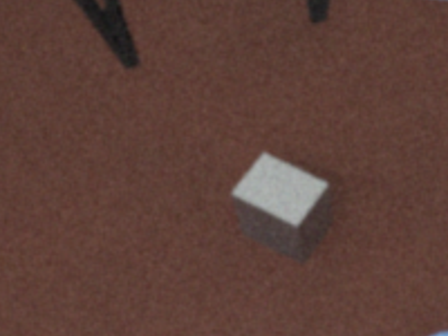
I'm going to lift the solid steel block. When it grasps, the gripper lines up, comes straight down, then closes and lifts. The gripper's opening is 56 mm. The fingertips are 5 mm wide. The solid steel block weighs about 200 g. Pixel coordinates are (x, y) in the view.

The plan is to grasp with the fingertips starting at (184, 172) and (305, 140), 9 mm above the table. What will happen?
The fingers miss it, and close on air.
